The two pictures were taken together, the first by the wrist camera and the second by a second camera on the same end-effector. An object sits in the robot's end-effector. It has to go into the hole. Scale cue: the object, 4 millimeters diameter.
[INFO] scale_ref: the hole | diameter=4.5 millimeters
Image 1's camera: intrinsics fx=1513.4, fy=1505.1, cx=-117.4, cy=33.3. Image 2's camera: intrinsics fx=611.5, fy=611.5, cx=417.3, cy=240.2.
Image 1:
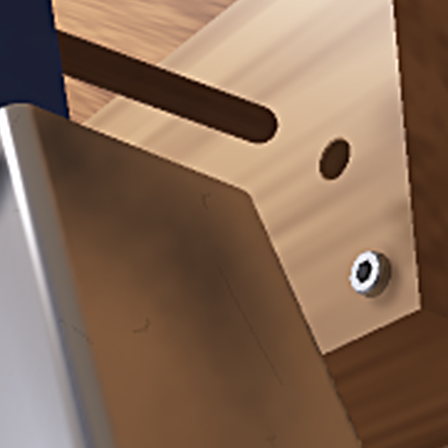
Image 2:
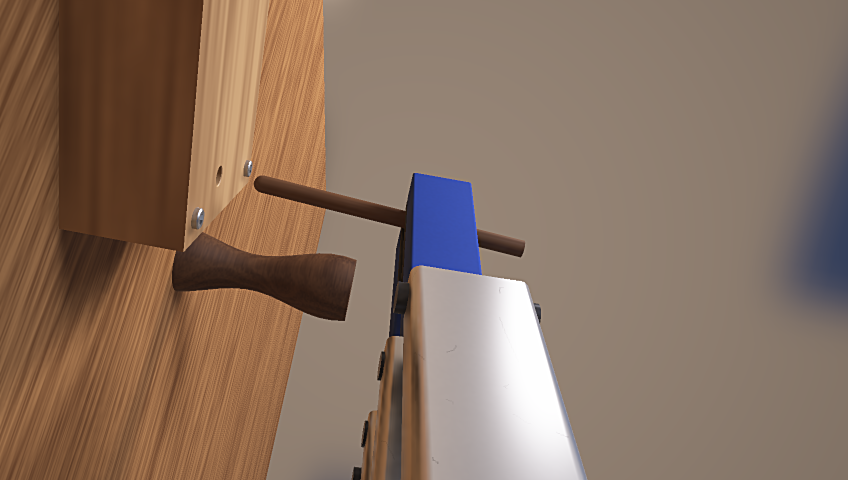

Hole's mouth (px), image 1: (334, 158)
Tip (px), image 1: (273, 130)
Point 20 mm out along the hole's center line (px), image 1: (175, 95)
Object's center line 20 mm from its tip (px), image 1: (113, 71)
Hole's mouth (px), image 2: (219, 176)
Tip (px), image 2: (254, 182)
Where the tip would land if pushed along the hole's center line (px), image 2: (220, 175)
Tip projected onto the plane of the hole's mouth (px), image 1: (333, 154)
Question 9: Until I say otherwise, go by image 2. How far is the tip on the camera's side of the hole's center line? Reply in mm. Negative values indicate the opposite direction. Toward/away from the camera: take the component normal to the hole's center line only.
-0.5
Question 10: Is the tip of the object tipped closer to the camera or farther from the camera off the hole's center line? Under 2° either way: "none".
Farther
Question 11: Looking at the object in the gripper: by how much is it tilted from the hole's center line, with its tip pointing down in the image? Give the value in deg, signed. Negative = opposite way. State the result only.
-3
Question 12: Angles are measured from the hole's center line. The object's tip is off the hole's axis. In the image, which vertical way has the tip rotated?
Up
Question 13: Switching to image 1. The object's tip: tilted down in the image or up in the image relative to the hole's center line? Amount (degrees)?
Up, 1°
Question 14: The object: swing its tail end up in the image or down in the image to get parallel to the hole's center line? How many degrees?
Up, 1°
